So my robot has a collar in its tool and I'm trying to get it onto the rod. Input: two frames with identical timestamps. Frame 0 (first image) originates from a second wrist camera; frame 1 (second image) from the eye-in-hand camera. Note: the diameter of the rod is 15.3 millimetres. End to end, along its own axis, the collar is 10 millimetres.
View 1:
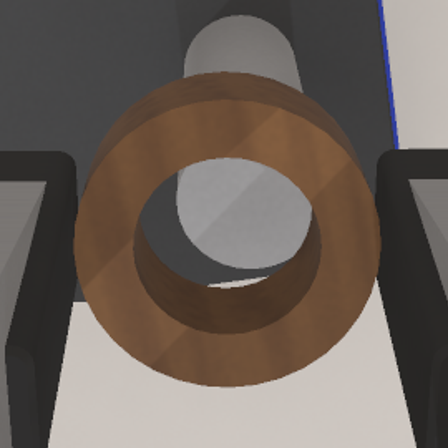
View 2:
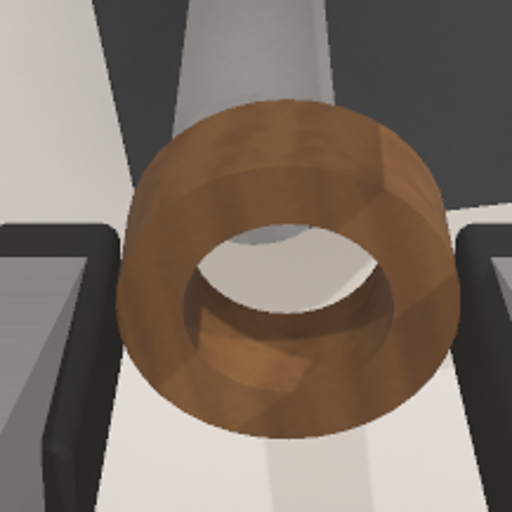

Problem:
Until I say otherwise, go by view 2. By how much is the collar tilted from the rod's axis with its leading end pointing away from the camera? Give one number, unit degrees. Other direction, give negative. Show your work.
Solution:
If it were straight, the collar would be seen about 32° from end-on
It's seen about 35° from end-on
Its rear end leans 35 - 32 = 3° away from the camera, so its leading end points toward the camera
Answer: -3
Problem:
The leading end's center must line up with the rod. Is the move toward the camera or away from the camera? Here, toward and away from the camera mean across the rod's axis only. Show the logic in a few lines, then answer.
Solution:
View 2: leading end at [286, 236], rod at [254, 171]
View 1: leading end at [225, 207], rod at [251, 201]
Let g be the gap along the axis, d the offset away from view 2's camera, and s the offset to the right in view 2
s ≈ 2.7 mm
In view 2 it looks 5.4 mm out along the axis: 0.49 g + 0.87 d - 0.02 s = 5.4
In view 1 it looks 0.4 mm out along the axis: 0.4 g - 0.91 d - 0.07 s = 0.4
Solving: g = 6.9 mm, d = 2.4 mm
Answer: Toward
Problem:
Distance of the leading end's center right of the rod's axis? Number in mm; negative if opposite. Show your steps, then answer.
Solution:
Leading end at [286, 236], rod at [254, 171]
Gap along the axis ≈ 6.9 mm
Pushed straight on, it lands at [285, 195]
Its miss has a component of 30.6 px right
Scale that way ≈ 11.19 px/mm
Offset = 30.6 / 11.19 = 2.7 mm
Answer: +2.7
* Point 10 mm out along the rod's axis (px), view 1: [255, 243]
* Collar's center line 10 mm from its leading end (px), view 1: [227, 246]
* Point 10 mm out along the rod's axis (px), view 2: [254, 231]
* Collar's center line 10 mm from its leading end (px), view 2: [288, 309]
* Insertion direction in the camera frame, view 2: [0.00, -0.46, 0.89]
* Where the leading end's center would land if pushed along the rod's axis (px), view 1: [224, 179]
